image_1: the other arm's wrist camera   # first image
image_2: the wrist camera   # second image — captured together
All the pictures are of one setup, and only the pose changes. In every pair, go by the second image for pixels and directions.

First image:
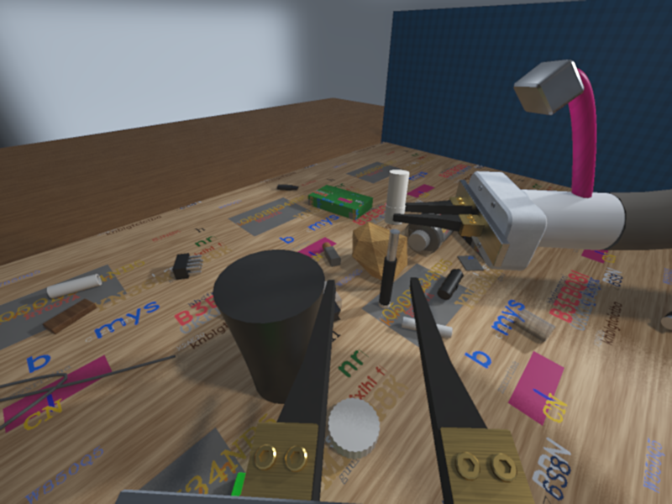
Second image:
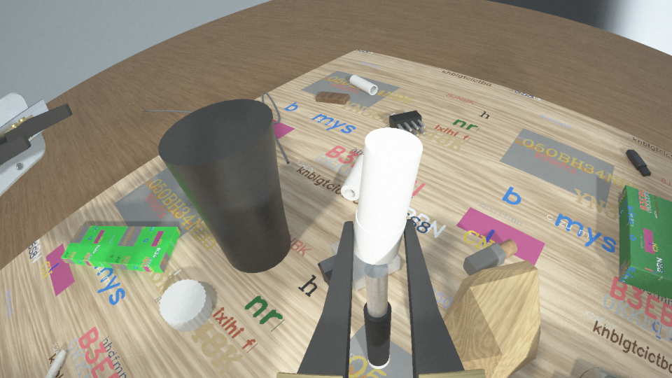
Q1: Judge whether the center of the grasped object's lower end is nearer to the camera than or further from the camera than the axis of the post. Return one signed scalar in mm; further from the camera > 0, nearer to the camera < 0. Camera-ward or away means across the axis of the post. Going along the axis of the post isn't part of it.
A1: 2
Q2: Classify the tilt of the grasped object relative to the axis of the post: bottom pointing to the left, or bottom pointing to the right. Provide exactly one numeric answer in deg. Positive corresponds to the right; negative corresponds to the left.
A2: -8
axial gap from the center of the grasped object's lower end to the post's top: 11 mm

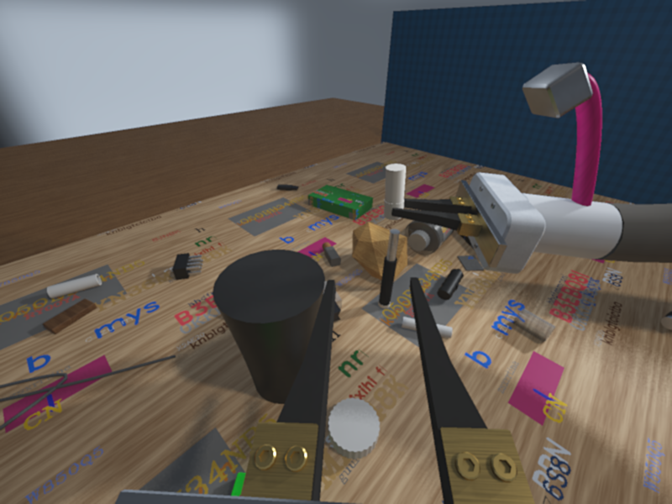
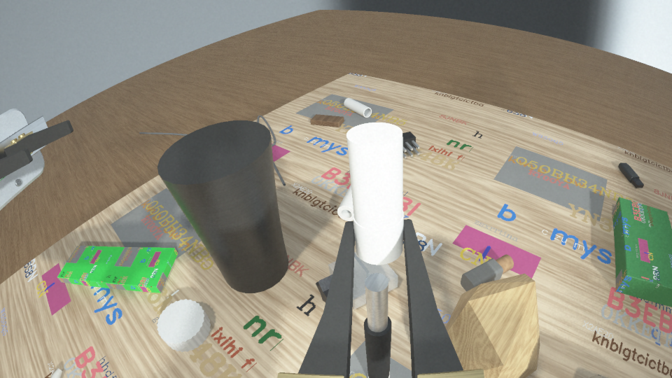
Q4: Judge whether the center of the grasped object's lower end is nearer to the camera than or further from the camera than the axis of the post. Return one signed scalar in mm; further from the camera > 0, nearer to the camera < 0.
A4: 3
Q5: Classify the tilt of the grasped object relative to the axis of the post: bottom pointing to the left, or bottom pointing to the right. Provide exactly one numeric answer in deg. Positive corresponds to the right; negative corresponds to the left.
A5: 0
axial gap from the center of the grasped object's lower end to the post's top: 16 mm

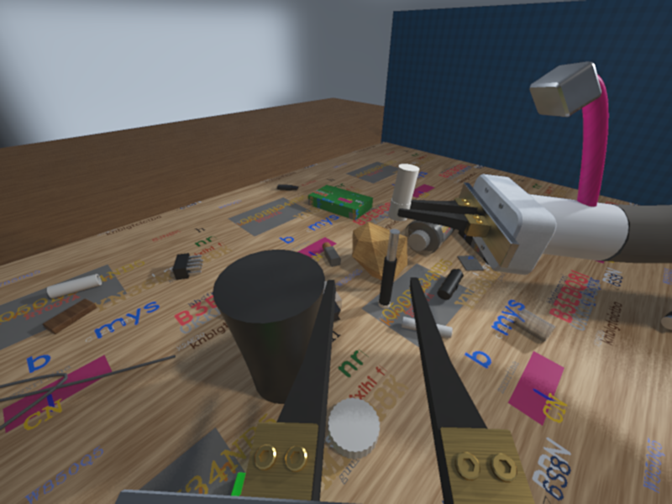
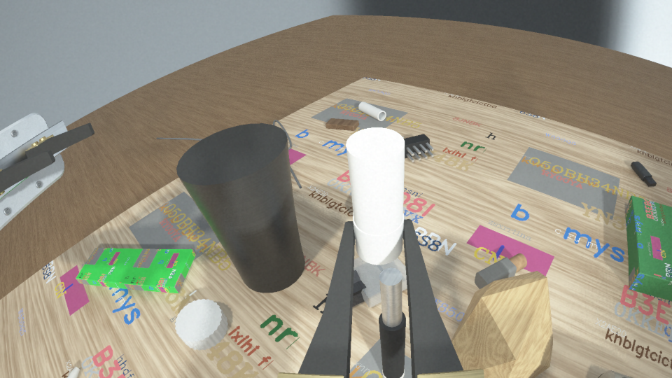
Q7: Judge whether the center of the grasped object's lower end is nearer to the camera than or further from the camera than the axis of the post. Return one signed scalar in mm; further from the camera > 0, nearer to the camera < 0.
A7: 0
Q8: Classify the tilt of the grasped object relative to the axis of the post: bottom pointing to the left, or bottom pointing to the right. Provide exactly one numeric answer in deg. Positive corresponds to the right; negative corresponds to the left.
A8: -2
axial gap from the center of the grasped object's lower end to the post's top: 18 mm
